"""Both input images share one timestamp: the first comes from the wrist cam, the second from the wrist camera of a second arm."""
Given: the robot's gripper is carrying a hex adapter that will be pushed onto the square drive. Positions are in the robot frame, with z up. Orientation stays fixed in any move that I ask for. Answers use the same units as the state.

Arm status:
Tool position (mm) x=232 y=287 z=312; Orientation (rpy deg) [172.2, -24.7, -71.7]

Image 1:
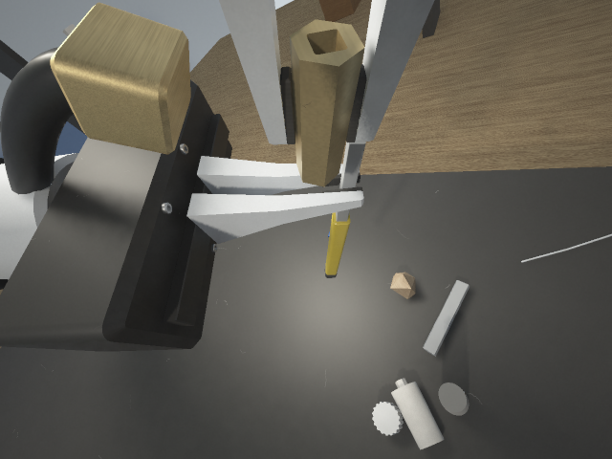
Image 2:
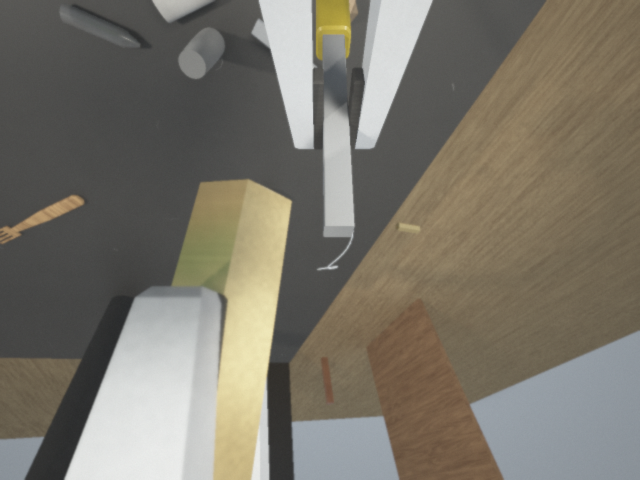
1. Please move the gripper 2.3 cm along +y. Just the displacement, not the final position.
x=0 y=23 z=0
